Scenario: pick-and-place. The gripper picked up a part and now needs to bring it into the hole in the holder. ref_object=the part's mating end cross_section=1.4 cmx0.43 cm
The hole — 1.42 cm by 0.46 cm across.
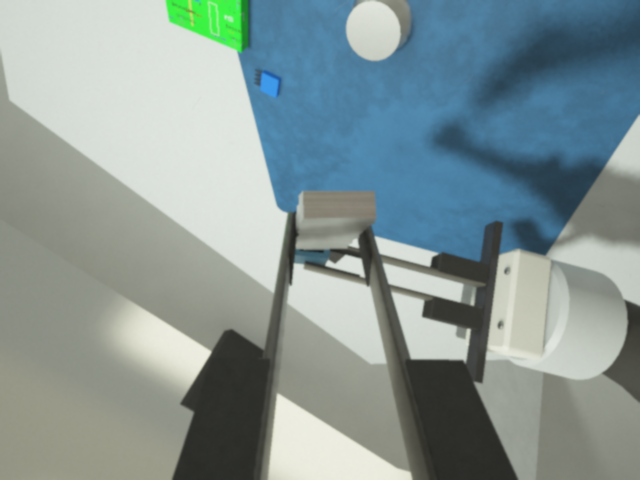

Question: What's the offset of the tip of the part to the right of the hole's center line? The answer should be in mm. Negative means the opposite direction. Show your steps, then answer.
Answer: Tip at (316, 245), hole at (312, 247)
Gap along the axis ≈ 11.0 mm
Pushed straight in, it lands at (315, 249)
Its miss has a component of 2.9 px to the right
Scale that way ≈ 1.7 px/mm
Offset = 2.9 / 1.7 = 1.7 mm
Answer: 1.7

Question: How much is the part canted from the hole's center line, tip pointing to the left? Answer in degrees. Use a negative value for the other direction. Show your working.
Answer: Tip at (316, 245)
50 mm back along its center line: (327, 226)
If it were straight, that would be at (321, 222)
The difference has a component of 5.8 px to the right
At about 2.33 px/mm, that's 5.8 / 2.33 = 2.5 mm
Its tail end leans asin(2.5 / 50) = 3° that way, so its tip points to the left
Answer: 3

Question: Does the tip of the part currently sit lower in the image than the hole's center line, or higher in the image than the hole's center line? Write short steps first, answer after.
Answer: Tip at (316, 245), hole at (312, 247)
Gap along the axis ≈ 11.0 mm
Pushed straight in, it lands at (315, 249)
Its miss has a component of 2.1 px toward the bottom of the picture
Scale that way ≈ 1.67 px/mm
Offset = 2.1 / 1.67 = 1.3 mm
Answer: Lower

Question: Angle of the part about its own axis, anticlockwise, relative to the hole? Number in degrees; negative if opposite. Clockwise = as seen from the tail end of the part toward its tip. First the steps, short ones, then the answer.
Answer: Across its tip, its midline runs from (304, 246) to (327, 245)
Matched to the hole, that would run from (304, 244) to (327, 247)
So it's rolled about 7° anticlockwise
Answer: 7

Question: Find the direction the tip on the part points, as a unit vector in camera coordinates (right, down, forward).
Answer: [-0.10, 0.18, 0.98]

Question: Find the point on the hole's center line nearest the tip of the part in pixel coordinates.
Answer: (313, 243)
